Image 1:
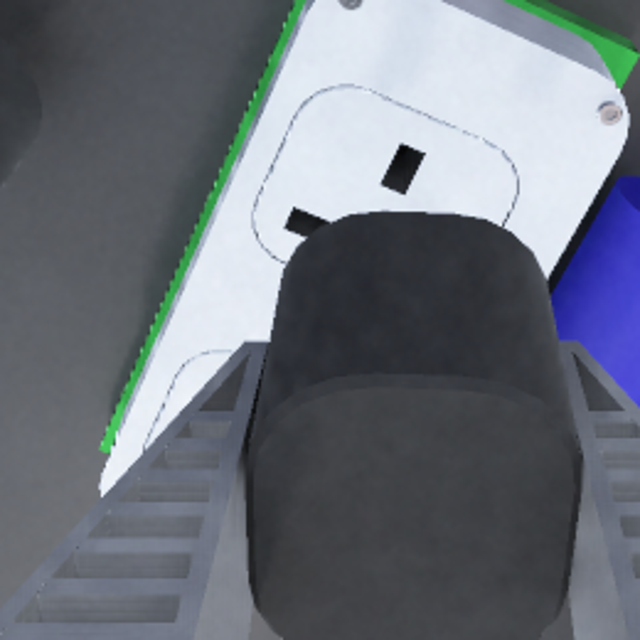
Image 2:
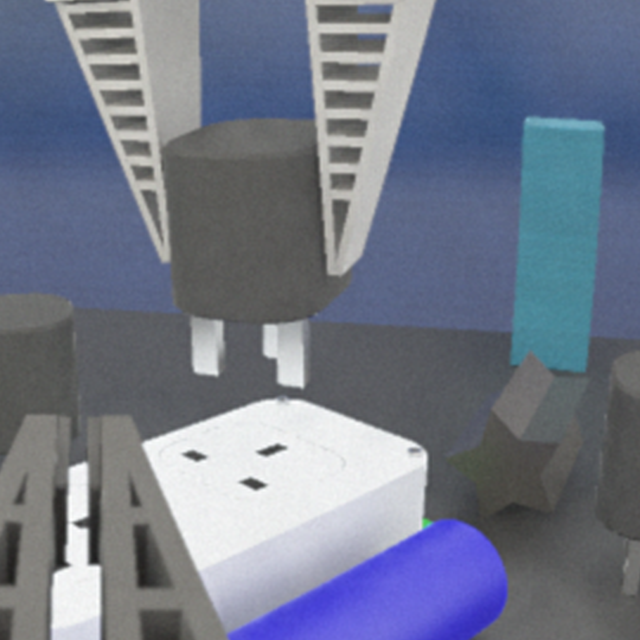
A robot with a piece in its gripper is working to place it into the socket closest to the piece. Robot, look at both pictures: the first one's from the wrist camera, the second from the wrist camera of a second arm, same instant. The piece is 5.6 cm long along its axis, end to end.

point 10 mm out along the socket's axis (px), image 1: (384, 229)
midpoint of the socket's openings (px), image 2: (251, 458)
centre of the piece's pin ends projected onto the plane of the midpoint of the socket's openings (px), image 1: (408, 205)
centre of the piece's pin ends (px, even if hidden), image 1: (411, 277)
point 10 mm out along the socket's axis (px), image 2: (251, 422)

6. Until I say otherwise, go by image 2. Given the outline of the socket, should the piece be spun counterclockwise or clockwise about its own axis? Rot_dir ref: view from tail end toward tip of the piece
clockwise

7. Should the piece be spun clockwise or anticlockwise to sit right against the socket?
clockwise
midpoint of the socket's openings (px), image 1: (384, 204)
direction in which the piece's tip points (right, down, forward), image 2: [0.07, 0.94, 0.33]

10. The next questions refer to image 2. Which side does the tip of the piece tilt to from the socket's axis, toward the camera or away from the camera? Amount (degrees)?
away, 2 degrees

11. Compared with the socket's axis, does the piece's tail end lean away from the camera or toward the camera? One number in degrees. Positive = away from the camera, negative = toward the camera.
-2
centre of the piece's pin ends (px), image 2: (266, 362)
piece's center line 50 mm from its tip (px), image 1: (411, 500)

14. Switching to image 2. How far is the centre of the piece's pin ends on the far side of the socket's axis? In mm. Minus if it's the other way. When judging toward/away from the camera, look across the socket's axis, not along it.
-1.8

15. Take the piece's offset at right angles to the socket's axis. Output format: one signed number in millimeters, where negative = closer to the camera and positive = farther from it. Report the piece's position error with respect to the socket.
-1.8

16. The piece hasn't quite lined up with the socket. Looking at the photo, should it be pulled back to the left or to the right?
It should be pulled back to the left.

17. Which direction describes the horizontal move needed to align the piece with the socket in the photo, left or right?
Left
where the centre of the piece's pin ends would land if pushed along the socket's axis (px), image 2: (266, 461)

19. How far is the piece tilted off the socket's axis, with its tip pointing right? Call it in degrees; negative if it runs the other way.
2

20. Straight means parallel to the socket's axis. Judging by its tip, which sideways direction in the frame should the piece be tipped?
Left
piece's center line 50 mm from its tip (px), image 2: (258, 161)
